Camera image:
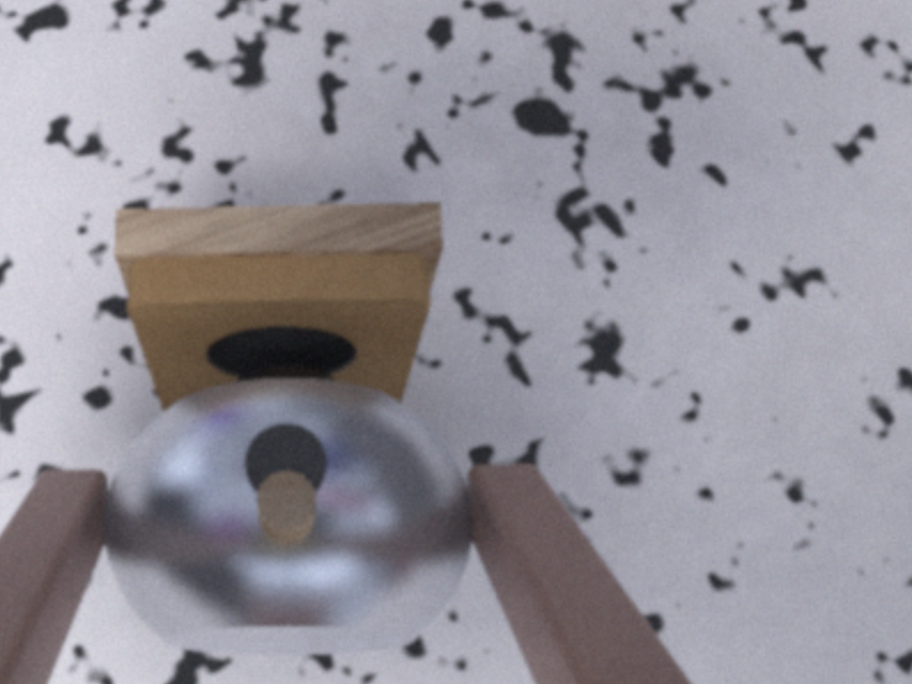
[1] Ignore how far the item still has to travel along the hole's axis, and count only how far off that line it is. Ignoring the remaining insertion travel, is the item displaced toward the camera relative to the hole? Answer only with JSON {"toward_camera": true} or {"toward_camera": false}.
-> {"toward_camera": true}
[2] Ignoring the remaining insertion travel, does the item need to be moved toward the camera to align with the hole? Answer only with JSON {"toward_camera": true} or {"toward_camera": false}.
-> {"toward_camera": false}
